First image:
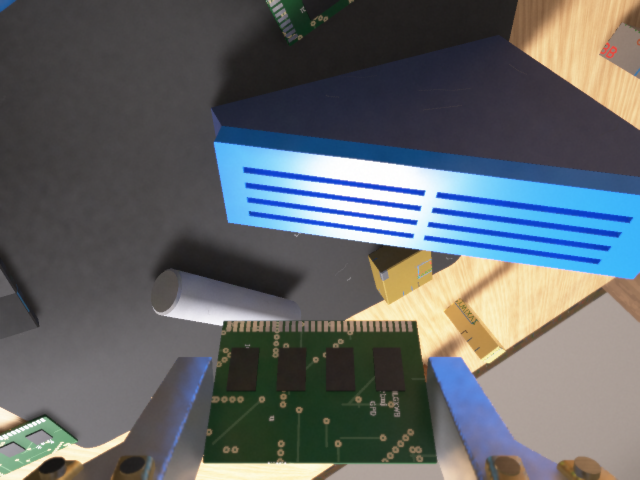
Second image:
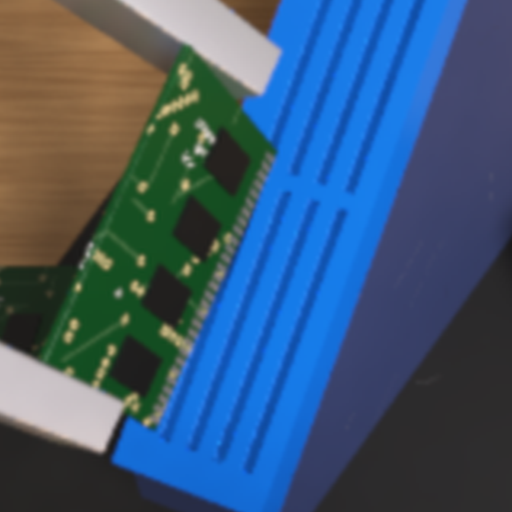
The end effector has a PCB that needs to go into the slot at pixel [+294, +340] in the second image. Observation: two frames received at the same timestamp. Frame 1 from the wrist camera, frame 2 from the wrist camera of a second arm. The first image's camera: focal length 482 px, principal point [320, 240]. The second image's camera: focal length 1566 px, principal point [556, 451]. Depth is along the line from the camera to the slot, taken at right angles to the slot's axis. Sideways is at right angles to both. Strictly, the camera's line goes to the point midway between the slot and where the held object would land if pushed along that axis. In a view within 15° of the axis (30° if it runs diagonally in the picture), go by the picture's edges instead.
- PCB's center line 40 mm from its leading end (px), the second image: [120, 203]
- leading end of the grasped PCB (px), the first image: [319, 321]
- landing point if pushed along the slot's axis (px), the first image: [337, 226]
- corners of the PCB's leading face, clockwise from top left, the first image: [226, 320], [413, 320], [412, 322], [227, 322]
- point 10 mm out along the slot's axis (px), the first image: [325, 245]
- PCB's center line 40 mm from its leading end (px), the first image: [319, 455]
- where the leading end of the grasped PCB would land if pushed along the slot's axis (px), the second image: [301, 327]
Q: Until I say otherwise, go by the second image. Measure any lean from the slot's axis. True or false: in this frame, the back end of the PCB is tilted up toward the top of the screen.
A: True
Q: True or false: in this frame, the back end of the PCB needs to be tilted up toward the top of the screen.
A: False
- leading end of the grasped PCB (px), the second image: [215, 288]
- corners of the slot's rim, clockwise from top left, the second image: [337, 208], [346, 211], [251, 472], [242, 468]
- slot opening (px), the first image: [329, 224]
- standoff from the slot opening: 40.6 mm
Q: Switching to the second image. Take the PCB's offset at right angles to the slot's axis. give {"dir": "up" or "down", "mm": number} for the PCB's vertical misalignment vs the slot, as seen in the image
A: {"dir": "up", "mm": 3.0}
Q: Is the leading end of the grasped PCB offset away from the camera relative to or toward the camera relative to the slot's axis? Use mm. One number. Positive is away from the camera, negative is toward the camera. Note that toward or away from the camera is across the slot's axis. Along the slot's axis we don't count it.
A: -0.3
